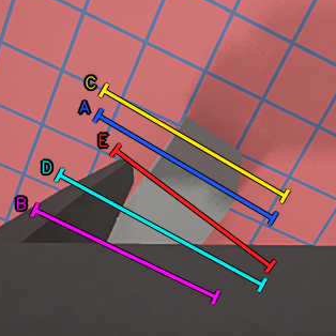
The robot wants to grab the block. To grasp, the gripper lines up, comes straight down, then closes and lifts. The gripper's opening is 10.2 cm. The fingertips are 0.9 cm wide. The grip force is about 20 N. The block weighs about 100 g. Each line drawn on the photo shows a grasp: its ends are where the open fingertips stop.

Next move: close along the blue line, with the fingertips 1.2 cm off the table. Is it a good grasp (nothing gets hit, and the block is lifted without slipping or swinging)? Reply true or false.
true
